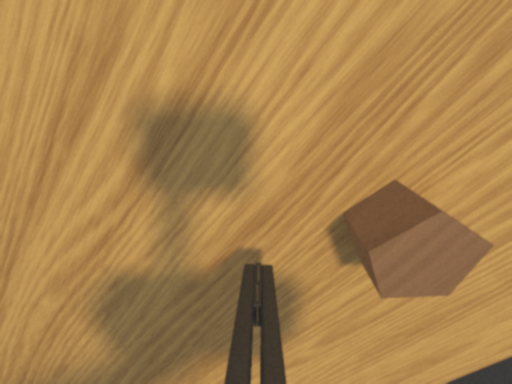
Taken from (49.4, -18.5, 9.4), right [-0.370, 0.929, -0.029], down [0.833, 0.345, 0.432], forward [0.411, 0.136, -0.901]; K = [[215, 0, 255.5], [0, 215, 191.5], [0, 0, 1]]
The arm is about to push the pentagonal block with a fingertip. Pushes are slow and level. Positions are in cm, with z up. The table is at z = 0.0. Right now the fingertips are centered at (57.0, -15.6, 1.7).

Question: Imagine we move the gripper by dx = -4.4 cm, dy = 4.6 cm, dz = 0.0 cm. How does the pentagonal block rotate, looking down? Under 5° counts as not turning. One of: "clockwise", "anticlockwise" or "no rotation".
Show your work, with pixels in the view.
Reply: The push goes from (258, 272) to (395, 234).
In the view, it goes mostly right.
The center of mass is at (403, 239). Projected to the push's height, it's at (406, 242).
The push's line passes above the center of mass.
Pushing right, above the center of mass, turns it clockwise.
Answer: clockwise
